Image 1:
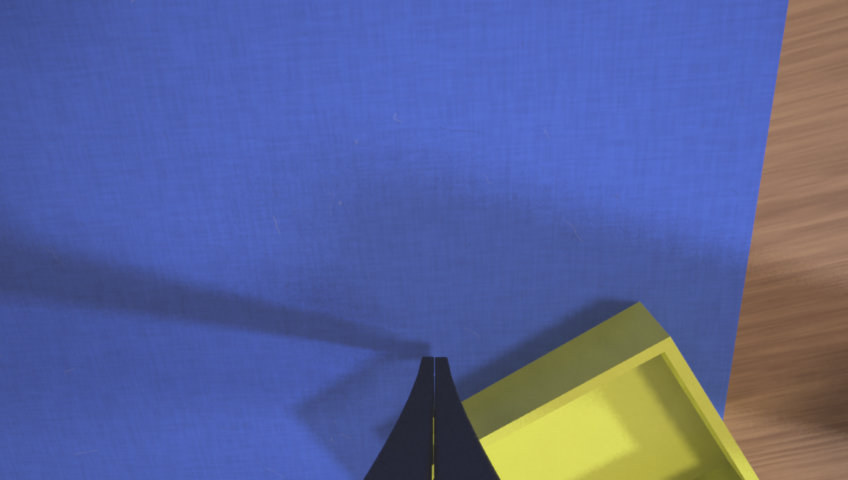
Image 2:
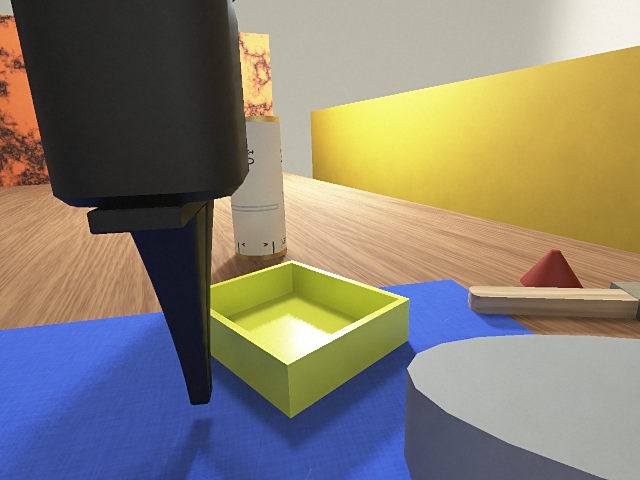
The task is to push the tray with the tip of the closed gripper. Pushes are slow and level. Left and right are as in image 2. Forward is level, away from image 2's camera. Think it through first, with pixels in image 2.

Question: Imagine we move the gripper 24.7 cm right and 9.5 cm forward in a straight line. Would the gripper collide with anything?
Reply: Path of the gripper's tip: [202, 398] to [616, 292]
Height above the table: 0.9 cm to 0.9 cm
After 1.9 cm, a finger hits the tray at [255, 343].
Answer: Yes.
